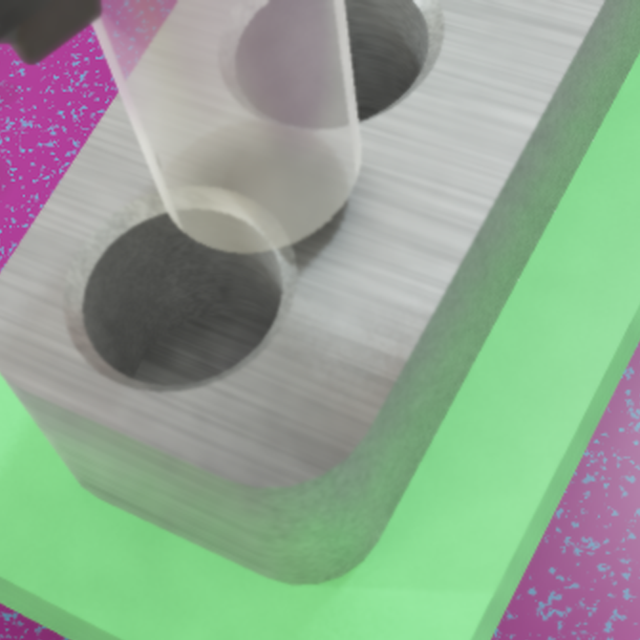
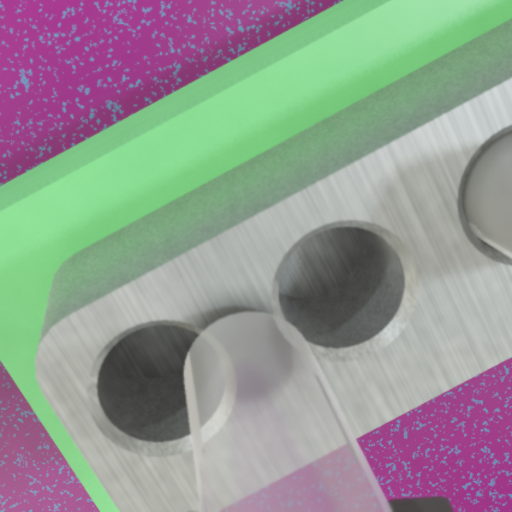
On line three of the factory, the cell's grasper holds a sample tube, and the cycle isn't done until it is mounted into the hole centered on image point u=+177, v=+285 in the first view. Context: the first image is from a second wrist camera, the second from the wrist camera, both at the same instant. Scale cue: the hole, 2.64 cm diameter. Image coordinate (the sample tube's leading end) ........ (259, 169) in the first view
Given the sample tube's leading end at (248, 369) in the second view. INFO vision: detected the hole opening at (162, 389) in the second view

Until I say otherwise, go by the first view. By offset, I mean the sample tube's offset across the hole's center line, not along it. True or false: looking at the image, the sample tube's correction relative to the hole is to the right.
False

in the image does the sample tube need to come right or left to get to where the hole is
left

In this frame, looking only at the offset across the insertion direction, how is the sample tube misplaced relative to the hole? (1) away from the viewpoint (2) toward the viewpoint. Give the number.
1

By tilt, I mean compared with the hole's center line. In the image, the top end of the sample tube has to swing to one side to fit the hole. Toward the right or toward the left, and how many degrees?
Toward the right, 2°

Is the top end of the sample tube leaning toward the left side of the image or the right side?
Left side
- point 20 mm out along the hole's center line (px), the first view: (139, 181)
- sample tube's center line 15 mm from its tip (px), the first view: (238, 85)
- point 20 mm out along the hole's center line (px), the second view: (171, 452)
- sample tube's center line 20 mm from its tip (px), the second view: (266, 431)
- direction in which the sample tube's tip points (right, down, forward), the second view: [-0.05, -0.21, 0.98]
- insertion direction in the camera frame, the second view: [-0.09, -0.20, 0.98]
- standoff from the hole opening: 3 mm
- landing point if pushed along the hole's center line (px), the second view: (245, 361)
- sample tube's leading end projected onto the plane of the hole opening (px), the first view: (263, 185)
